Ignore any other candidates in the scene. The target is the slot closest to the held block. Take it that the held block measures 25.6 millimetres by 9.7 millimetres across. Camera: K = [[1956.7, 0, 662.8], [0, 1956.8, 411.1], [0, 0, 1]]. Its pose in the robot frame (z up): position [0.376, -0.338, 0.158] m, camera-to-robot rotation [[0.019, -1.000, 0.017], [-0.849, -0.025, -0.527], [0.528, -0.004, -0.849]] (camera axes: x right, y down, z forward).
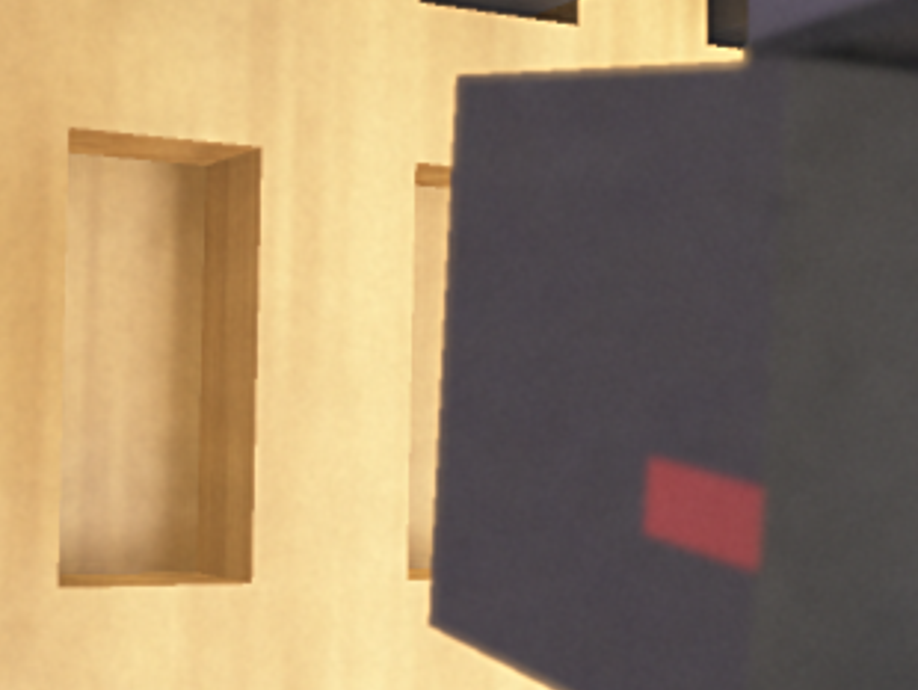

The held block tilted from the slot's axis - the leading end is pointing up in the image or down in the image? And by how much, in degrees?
up, 7°
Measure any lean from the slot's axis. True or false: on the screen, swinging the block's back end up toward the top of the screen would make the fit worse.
False
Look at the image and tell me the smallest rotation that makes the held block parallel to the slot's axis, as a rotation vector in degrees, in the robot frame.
[0, 7, 0]
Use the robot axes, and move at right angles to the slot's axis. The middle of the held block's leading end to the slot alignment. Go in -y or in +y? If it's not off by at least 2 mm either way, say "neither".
+y
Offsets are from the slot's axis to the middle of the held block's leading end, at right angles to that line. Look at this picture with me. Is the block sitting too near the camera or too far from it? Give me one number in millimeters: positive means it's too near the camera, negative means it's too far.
-5.5 mm
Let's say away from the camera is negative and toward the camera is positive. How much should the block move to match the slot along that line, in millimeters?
+5.5 mm
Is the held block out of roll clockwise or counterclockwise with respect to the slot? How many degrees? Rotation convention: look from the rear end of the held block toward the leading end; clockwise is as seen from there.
counterclockwise, 2°
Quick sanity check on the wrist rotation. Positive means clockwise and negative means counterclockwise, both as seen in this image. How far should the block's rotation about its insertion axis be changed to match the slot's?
2°
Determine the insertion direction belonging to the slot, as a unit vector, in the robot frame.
[0.00, 0.00, -1.00]
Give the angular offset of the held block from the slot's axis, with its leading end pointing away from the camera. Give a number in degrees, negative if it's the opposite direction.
1
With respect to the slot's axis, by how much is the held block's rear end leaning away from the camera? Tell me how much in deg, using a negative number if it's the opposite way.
-1
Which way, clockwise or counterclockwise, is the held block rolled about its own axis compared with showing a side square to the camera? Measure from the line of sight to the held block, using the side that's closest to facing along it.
counterclockwise
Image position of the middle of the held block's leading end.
(534, 355)
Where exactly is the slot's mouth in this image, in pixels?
(162, 361)
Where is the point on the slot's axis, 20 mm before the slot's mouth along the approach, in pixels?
(277, 351)
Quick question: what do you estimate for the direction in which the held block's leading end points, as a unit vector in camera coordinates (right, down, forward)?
[-0.52, -0.12, 0.85]
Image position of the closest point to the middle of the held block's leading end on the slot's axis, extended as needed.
(426, 339)
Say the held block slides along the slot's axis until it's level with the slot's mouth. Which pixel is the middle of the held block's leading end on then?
(248, 373)
